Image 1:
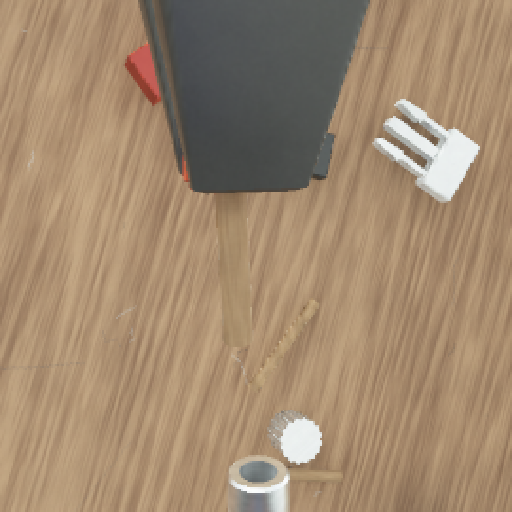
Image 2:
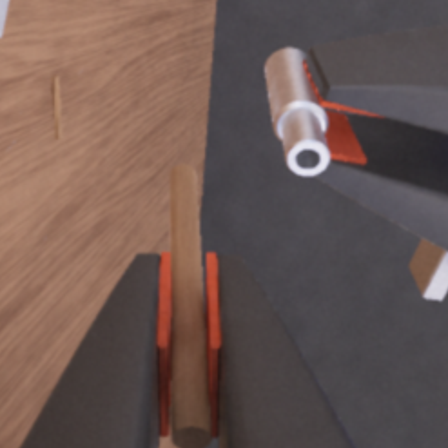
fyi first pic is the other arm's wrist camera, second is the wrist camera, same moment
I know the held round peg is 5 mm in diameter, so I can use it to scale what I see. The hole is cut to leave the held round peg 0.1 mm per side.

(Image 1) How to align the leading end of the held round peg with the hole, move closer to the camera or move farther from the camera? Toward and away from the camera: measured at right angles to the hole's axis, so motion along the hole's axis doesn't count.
closer
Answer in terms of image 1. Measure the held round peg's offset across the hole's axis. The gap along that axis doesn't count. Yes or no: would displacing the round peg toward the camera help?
Yes
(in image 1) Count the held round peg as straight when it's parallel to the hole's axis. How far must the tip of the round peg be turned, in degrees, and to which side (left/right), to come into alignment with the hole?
2 degrees, left
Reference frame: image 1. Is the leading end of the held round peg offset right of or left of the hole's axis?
left
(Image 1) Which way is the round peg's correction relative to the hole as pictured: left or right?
Right
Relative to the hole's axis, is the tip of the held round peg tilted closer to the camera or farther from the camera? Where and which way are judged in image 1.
farther
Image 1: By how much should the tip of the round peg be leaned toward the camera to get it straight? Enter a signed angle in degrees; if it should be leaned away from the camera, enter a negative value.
4°
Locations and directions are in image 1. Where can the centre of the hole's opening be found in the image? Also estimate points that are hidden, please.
(258, 471)
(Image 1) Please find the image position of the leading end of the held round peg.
(238, 340)
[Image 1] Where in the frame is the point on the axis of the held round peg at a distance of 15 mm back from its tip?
(233, 256)
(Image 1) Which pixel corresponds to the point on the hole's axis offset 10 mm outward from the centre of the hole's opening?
(258, 405)
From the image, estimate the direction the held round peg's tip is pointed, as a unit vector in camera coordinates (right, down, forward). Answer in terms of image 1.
[0.04, 0.94, 0.33]
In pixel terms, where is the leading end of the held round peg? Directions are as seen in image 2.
(182, 174)
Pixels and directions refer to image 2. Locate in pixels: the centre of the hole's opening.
(307, 159)
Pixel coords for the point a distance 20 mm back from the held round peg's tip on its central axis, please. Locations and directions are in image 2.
(185, 263)
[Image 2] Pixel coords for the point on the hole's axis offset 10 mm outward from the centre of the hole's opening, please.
(315, 194)
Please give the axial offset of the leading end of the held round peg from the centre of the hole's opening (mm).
9
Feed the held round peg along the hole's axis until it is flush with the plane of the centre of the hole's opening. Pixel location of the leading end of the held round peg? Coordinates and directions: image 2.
(184, 144)
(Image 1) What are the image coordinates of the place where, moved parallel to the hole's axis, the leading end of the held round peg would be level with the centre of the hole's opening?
(238, 389)
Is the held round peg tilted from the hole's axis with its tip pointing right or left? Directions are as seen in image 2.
left
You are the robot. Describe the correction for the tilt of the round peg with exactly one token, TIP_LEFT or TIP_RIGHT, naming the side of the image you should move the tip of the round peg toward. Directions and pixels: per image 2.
TIP_RIGHT
